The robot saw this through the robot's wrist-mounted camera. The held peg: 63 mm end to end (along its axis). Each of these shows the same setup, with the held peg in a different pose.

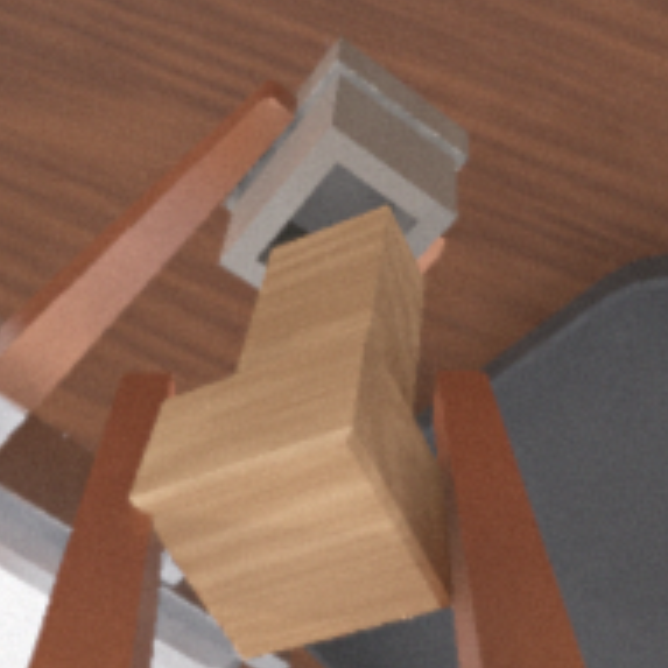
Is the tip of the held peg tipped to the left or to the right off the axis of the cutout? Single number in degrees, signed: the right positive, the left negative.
+2
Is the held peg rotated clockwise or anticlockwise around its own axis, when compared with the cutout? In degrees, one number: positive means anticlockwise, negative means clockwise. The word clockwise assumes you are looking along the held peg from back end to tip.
-27
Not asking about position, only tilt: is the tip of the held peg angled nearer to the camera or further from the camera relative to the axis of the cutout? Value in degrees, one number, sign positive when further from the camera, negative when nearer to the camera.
0
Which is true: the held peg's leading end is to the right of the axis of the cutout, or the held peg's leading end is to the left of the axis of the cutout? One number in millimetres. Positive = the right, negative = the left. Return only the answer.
+2.2
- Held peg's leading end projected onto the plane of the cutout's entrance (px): (352, 226)

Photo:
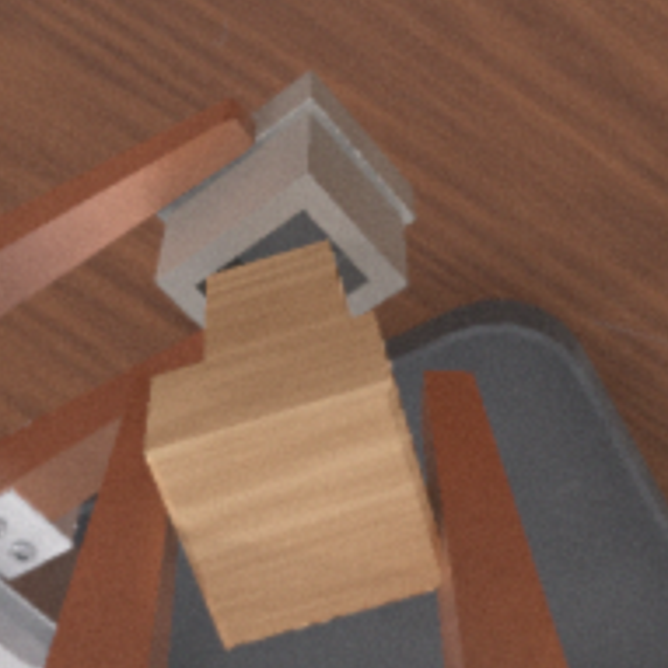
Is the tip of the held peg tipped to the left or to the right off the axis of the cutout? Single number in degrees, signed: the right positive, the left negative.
-3
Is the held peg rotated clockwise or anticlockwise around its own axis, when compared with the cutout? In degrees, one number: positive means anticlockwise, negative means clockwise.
-23
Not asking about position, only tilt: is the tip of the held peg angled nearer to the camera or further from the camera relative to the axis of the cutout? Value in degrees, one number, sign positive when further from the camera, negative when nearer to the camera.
+12
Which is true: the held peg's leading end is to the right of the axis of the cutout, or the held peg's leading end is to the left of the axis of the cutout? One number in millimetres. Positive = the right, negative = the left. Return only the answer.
-0.1
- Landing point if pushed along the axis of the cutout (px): (281, 285)

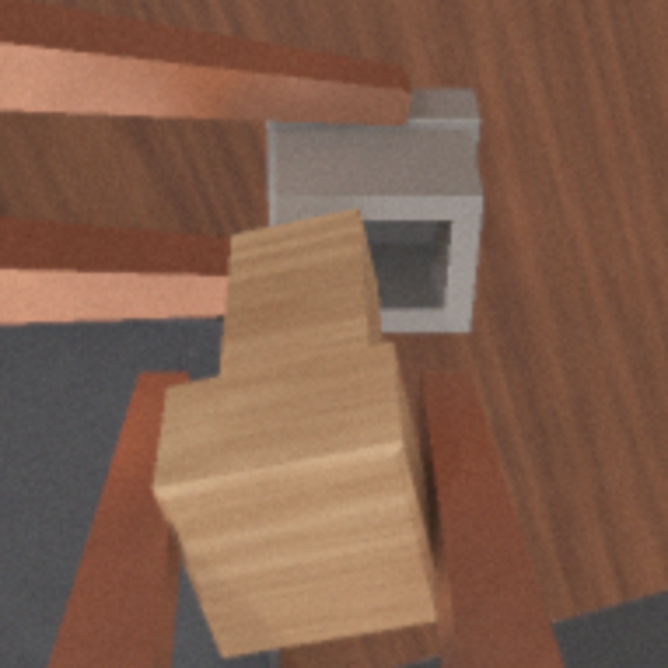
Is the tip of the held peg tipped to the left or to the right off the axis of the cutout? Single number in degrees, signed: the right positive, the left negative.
0
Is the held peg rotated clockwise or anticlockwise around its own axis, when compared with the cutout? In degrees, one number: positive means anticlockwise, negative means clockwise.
+14
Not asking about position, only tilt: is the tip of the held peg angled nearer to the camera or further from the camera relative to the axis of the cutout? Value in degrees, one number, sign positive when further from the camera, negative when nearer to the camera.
+3
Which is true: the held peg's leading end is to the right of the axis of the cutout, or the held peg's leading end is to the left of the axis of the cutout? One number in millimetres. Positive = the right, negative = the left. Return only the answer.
-10.2
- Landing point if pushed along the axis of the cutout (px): (305, 257)

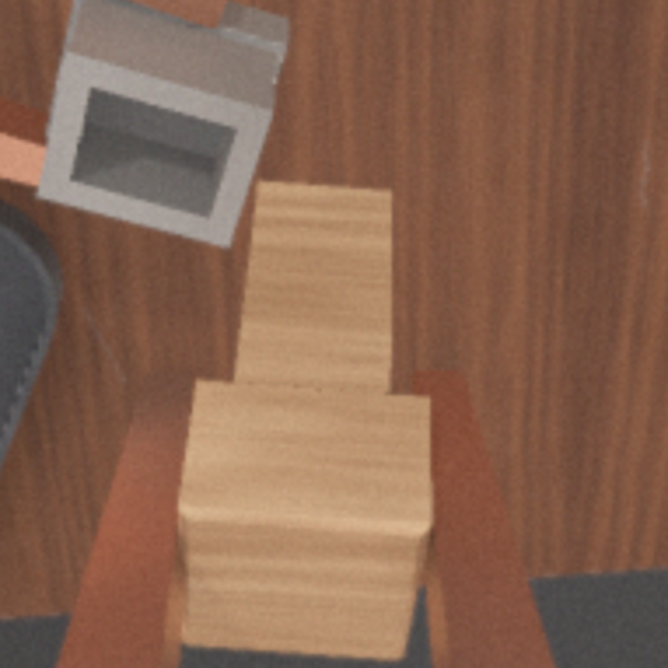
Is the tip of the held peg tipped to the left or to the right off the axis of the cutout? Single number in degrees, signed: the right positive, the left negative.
+2
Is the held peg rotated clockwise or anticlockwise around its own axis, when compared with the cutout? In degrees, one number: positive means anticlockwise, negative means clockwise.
+14
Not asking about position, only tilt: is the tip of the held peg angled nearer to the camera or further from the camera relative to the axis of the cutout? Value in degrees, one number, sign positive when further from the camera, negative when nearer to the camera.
-8
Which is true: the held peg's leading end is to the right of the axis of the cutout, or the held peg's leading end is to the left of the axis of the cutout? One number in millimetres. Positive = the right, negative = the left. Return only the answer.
+24.9
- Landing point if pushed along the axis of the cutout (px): (321, 187)

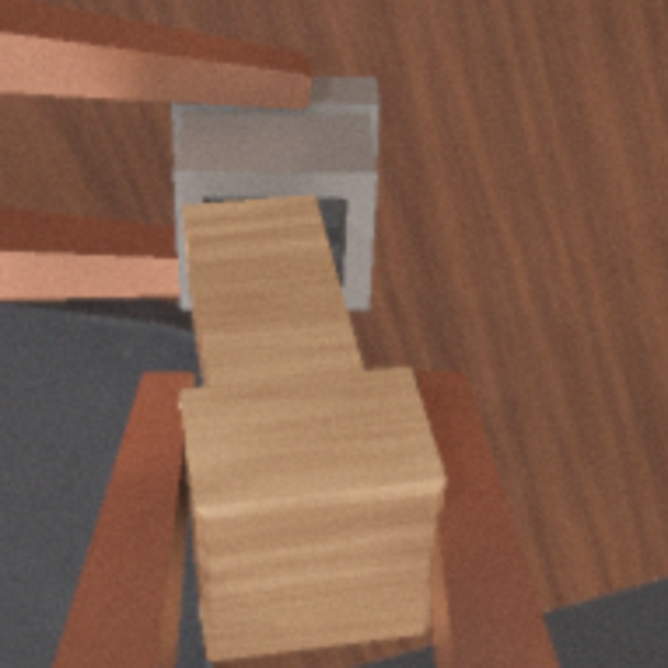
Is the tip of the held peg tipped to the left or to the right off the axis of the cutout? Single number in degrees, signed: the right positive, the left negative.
-8
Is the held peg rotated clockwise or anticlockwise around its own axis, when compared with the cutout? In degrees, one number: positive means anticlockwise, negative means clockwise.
+1
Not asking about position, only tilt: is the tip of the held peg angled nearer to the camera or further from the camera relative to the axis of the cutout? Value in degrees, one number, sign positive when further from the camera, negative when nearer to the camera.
-5
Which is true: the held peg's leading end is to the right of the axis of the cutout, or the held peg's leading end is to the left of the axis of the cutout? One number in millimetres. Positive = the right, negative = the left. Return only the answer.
-3.7
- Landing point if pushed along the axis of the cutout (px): (250, 212)

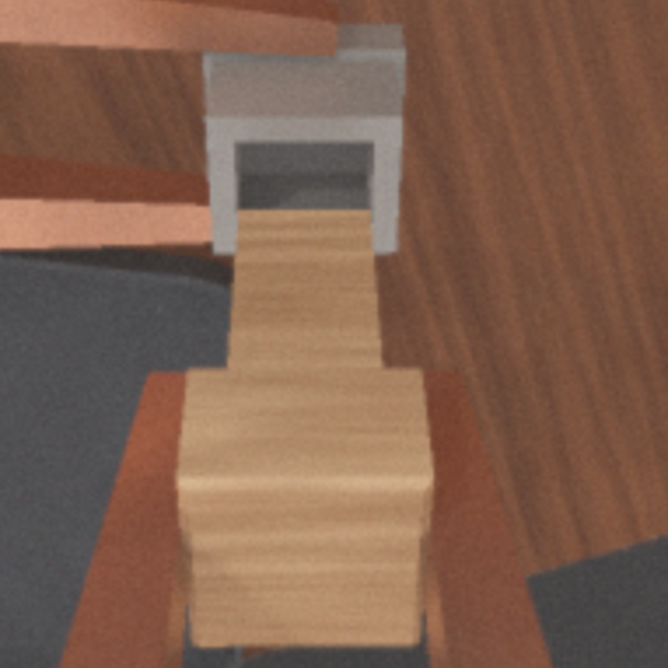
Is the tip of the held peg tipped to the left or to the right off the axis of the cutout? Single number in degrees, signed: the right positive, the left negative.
0
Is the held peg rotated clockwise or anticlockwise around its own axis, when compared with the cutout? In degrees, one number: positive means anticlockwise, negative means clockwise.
0
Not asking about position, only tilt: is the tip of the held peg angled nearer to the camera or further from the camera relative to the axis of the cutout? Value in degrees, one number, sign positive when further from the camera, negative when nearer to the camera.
0
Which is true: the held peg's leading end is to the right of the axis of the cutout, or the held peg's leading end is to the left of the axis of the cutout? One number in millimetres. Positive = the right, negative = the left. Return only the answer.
0.0
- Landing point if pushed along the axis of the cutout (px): (304, 187)

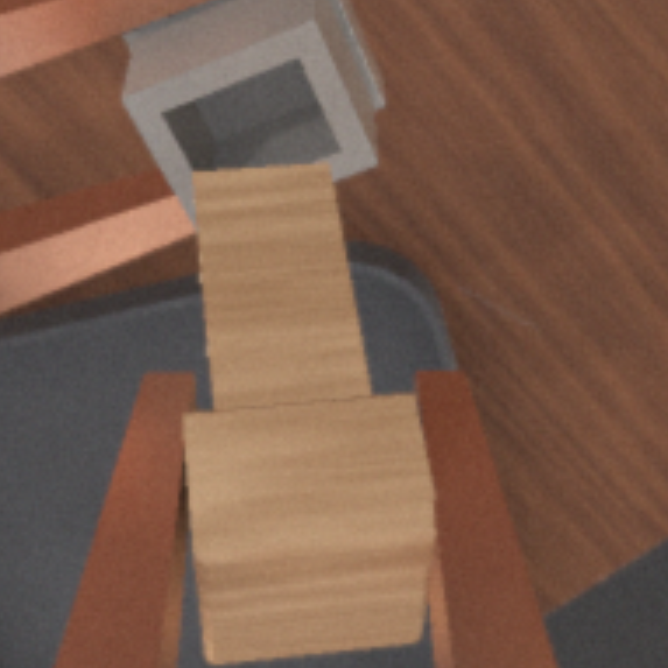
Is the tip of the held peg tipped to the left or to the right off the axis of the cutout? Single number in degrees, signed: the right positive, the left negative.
-8
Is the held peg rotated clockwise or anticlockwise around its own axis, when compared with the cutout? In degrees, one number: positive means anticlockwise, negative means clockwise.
-23
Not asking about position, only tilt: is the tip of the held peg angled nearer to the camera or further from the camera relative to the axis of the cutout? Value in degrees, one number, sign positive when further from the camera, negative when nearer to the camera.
-14
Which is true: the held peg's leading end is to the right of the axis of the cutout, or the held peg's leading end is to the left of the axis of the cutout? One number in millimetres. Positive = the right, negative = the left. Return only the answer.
+1.8
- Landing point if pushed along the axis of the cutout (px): (263, 166)
